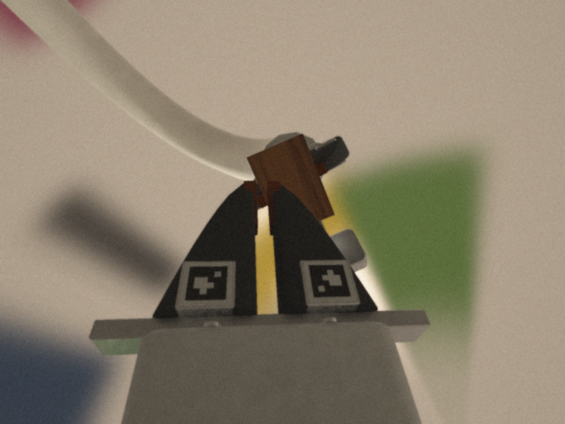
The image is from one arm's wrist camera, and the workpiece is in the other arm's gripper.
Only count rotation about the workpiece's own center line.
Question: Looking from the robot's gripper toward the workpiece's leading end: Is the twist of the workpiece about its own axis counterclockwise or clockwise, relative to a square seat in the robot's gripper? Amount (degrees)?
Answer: Counterclockwise, 7°

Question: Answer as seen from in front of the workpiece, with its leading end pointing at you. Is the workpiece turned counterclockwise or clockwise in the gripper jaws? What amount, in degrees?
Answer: Clockwise, 7°

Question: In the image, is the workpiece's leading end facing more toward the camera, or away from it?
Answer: Toward
